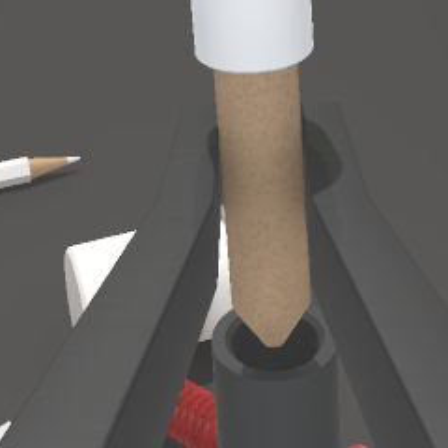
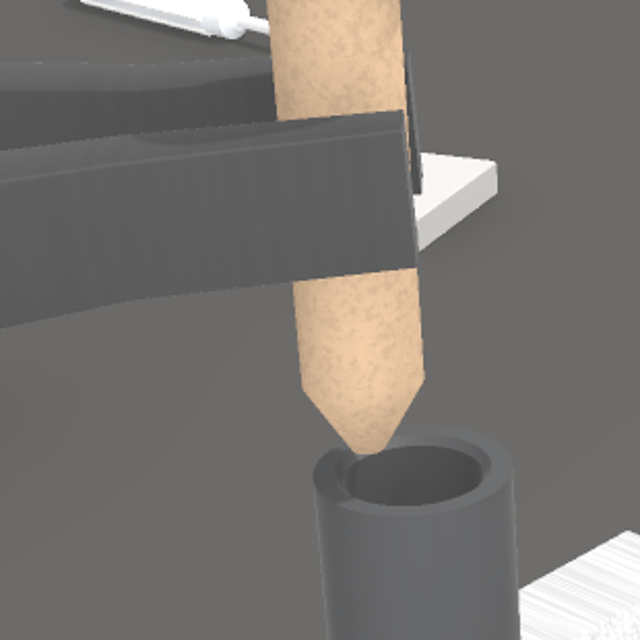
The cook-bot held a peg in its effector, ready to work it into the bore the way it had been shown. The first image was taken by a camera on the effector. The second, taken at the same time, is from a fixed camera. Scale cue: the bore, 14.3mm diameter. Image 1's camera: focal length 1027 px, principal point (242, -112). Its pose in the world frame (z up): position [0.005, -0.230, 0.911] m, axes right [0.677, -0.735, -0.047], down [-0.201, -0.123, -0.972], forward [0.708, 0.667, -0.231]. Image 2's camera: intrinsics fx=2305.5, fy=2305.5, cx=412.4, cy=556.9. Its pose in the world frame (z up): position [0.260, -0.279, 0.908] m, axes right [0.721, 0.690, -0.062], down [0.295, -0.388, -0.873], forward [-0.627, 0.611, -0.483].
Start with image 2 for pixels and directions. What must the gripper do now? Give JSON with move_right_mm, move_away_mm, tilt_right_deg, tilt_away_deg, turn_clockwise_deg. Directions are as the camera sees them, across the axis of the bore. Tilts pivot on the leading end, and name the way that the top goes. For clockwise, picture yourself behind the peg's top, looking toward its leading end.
{"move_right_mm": 4.3, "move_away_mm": -0.4, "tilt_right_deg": 0, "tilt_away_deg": -1, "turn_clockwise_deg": 0}
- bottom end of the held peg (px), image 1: (273, 340)
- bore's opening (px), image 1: (274, 336)
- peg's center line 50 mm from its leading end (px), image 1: (253, 38)
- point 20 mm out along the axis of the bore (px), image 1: (269, 224)
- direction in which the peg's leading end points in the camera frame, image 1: [0.07, 0.97, 0.23]
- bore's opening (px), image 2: (412, 469)
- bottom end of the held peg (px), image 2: (368, 447)
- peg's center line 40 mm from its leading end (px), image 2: (337, 58)
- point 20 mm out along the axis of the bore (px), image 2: (399, 285)
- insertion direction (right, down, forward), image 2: [0.06, 0.87, 0.48]
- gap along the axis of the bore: 2.6 mm
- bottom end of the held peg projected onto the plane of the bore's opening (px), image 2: (370, 470)
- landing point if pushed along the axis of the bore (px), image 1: (274, 354)
